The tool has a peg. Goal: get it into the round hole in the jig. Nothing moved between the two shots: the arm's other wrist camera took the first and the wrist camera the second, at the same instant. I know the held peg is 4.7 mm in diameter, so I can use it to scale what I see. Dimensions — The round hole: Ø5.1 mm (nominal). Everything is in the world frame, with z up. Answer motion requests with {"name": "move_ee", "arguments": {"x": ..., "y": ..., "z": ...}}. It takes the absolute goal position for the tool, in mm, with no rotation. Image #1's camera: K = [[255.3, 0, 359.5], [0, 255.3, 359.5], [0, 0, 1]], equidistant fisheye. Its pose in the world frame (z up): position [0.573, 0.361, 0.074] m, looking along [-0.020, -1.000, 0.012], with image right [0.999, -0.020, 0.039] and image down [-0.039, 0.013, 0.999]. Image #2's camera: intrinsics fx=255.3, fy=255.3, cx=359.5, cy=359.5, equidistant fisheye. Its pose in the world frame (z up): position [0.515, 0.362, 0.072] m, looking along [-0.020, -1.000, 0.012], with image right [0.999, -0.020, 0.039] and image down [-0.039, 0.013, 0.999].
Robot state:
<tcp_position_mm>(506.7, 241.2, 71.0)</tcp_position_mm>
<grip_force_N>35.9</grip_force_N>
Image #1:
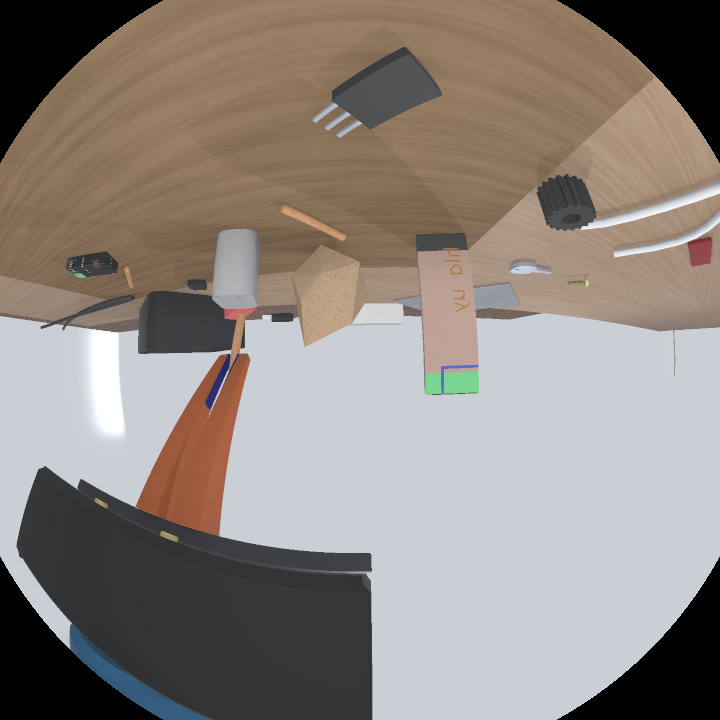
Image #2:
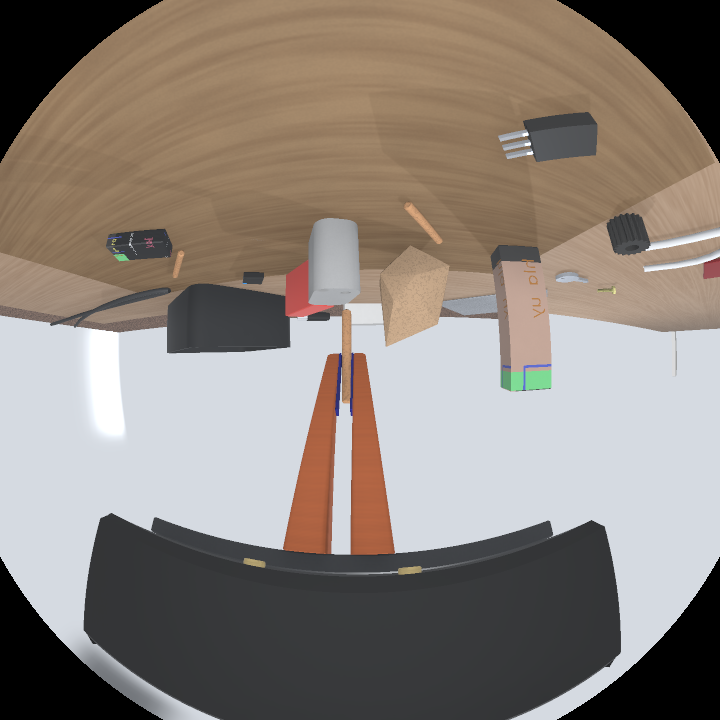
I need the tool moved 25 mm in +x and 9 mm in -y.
{"name": "move_ee", "arguments": {"x": 531.7, "y": 232.2, "z": 71.0}}
